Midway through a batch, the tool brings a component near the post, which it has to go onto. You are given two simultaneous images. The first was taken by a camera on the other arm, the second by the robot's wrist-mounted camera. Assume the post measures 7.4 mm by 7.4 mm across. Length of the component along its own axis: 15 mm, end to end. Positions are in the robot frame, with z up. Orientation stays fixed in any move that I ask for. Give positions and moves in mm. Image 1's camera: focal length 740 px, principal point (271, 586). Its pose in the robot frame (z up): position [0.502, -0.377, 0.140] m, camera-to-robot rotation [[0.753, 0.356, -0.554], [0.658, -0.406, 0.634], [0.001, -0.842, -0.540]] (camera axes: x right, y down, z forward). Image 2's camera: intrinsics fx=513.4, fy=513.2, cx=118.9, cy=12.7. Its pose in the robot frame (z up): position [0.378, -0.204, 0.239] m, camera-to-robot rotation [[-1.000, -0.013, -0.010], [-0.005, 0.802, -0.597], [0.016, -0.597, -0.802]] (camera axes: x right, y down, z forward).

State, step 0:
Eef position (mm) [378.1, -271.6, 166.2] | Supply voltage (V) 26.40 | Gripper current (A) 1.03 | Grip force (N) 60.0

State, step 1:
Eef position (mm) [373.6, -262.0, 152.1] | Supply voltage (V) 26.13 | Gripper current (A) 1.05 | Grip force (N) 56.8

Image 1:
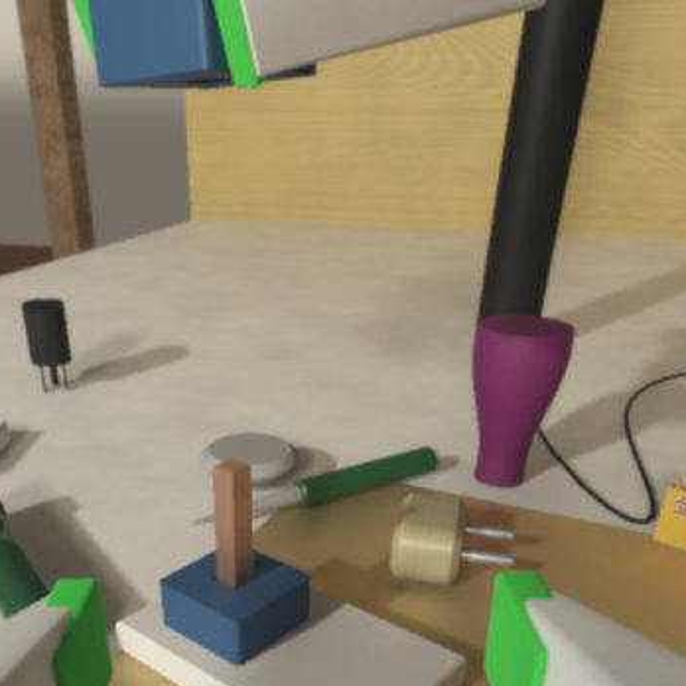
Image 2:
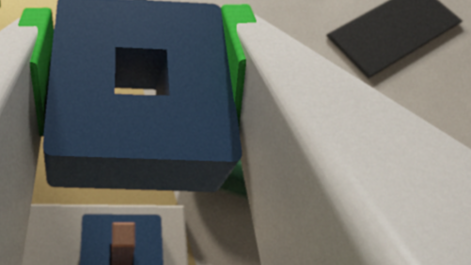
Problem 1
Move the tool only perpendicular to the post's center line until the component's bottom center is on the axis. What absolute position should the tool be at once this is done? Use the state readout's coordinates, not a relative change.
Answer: [373.6, -258.6, 152.1]

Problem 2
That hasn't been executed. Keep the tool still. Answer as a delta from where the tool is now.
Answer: [0.0, 0.0, 0.0]
